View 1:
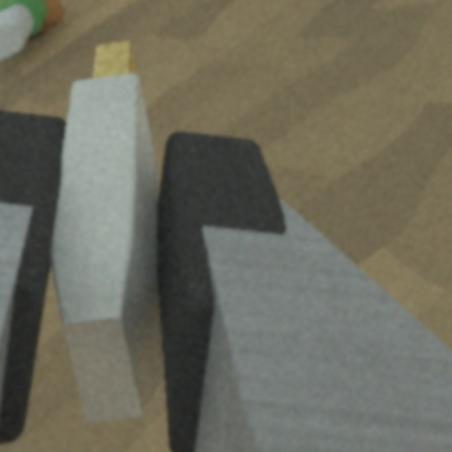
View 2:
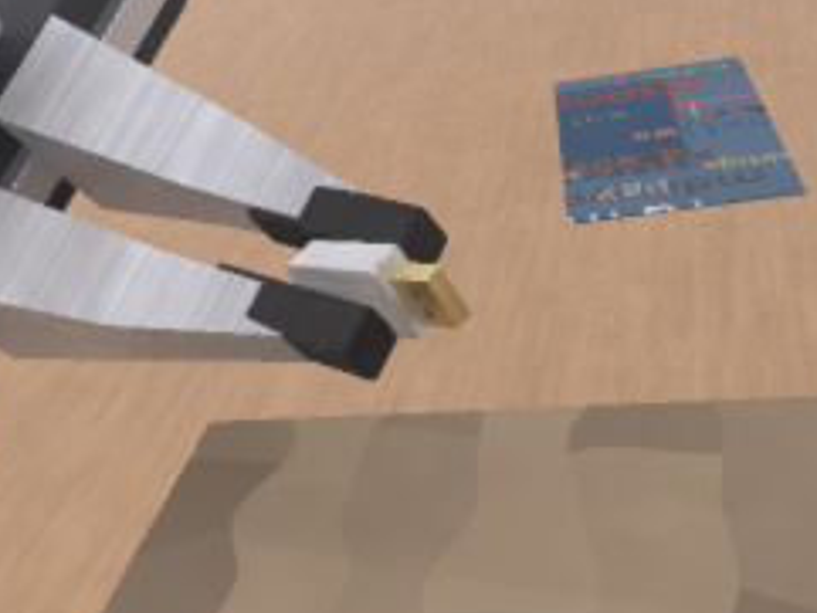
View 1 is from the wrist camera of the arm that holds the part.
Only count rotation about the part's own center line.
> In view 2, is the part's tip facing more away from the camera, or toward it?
toward
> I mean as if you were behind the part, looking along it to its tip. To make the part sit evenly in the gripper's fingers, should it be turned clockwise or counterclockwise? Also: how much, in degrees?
17 degrees clockwise
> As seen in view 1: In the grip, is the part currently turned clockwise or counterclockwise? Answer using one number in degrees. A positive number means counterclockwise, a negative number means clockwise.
17
